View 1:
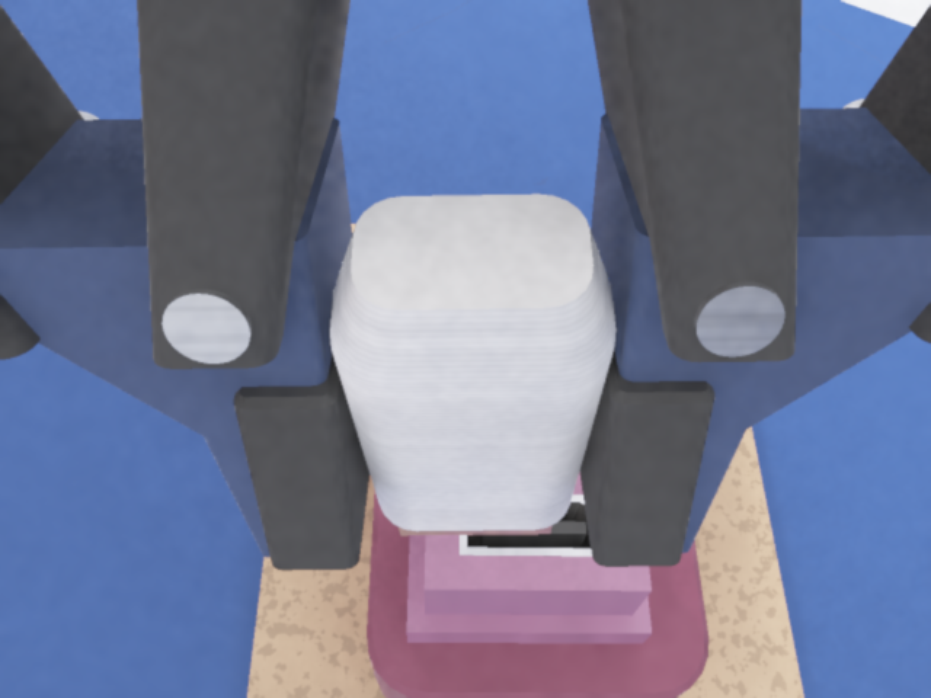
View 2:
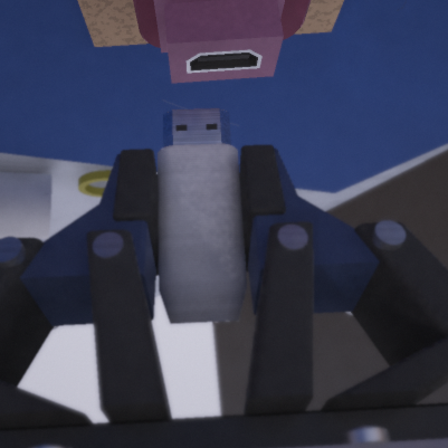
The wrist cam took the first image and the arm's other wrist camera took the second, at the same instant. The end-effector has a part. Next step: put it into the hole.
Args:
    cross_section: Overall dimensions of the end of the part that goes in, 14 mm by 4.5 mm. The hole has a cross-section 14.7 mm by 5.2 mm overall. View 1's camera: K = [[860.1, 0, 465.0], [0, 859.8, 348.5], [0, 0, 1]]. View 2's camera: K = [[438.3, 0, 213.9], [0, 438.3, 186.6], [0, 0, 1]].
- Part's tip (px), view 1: (475, 512)
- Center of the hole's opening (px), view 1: (535, 524)
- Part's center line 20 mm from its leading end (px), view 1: (474, 426)
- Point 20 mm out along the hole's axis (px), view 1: (558, 446)
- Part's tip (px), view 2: (196, 113)
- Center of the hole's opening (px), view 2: (224, 61)
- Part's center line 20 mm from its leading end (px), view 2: (199, 204)
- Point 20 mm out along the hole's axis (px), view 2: (234, 145)
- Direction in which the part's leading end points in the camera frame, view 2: [-0.05, -0.95, 0.30]
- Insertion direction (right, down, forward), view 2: [-0.10, -0.94, 0.33]
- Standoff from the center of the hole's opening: 10.7 mm
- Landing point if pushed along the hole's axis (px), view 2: (192, 70)
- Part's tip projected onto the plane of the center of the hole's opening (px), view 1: (470, 548)
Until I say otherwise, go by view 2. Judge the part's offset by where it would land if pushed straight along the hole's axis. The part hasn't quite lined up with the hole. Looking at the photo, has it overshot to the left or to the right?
It has overshot to the left.
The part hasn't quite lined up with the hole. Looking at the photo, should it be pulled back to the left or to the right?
It should be pulled back to the right.
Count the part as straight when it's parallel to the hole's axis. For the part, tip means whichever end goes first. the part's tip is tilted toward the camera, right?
yes
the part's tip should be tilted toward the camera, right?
no
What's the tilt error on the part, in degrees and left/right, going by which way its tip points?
2.9° right
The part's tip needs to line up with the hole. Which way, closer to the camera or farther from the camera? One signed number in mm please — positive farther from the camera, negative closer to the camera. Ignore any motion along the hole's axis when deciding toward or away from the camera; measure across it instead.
-2.2
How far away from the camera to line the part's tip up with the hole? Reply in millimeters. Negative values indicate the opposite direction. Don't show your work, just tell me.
-2.2
